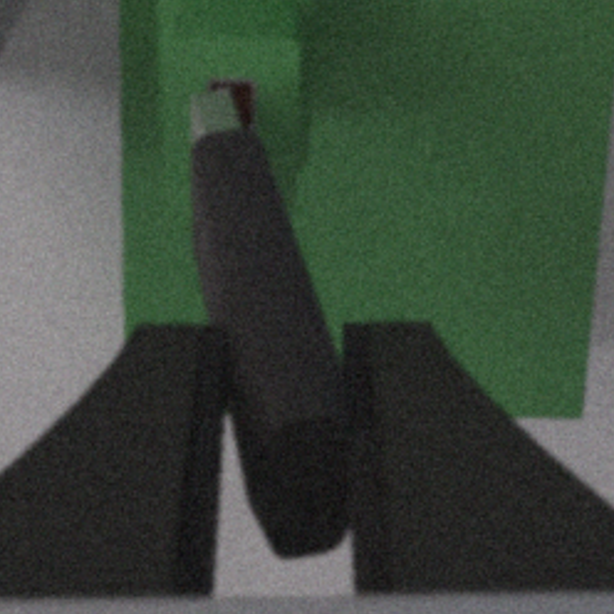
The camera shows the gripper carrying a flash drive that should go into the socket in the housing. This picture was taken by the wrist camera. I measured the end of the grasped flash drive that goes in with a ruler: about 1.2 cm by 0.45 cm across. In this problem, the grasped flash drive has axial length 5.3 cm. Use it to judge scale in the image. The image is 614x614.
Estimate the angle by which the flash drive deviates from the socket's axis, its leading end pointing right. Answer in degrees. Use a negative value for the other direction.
-11

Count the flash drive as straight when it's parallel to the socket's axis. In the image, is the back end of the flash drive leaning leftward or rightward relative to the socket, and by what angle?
Rightward, 11°

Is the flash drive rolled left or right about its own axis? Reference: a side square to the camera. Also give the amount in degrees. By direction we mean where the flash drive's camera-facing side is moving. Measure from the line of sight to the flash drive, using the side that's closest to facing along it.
Right, 13°

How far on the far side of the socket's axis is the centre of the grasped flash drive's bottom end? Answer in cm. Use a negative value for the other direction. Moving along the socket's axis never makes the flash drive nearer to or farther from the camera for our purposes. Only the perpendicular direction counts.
0.0

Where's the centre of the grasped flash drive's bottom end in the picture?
(210, 138)

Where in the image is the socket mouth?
(231, 129)

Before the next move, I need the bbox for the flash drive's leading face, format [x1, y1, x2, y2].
[190, 89, 230, 186]

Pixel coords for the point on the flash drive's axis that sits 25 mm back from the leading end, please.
(247, 268)

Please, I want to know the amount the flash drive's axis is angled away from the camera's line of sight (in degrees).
31°

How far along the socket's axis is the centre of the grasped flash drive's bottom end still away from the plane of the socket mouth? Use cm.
0.2 cm

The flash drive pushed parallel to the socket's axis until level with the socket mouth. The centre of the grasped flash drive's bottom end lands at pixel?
(211, 131)

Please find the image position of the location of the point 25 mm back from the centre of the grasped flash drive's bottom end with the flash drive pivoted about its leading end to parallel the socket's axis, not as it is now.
(195, 268)
